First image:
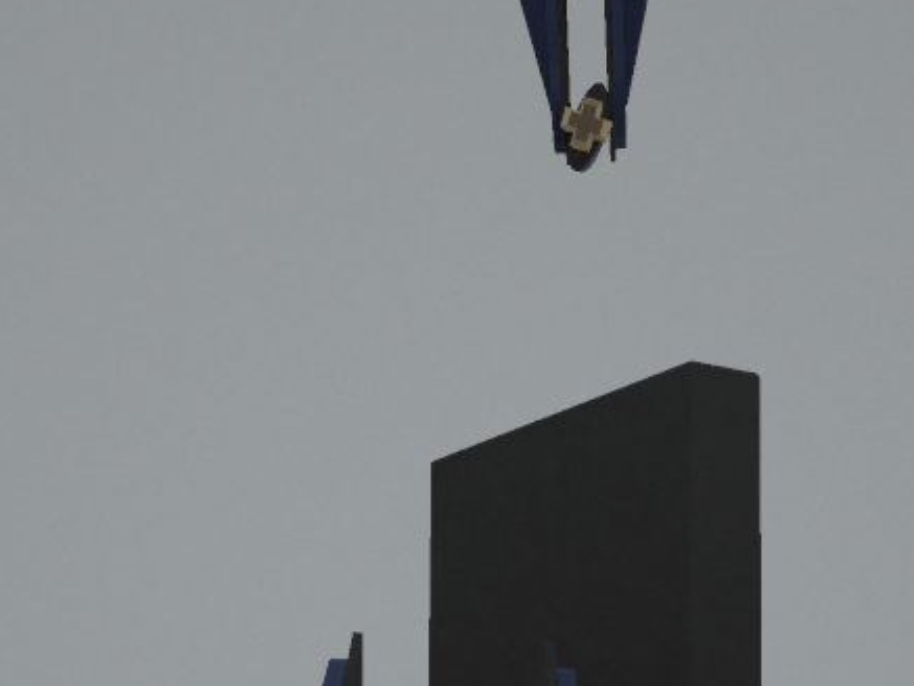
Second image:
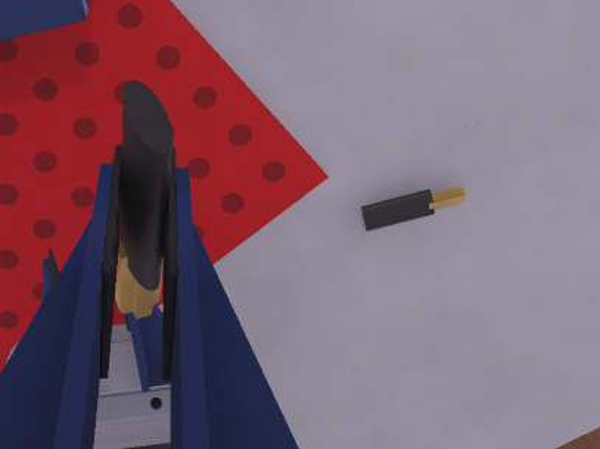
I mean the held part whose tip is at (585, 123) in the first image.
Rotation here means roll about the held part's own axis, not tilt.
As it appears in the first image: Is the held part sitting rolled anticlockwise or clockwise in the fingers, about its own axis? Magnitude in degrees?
21° clockwise

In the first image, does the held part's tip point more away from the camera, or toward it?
Toward

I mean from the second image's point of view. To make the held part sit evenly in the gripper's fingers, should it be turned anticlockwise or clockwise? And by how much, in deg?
21° clockwise

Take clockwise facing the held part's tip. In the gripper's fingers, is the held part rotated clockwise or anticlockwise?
Clockwise
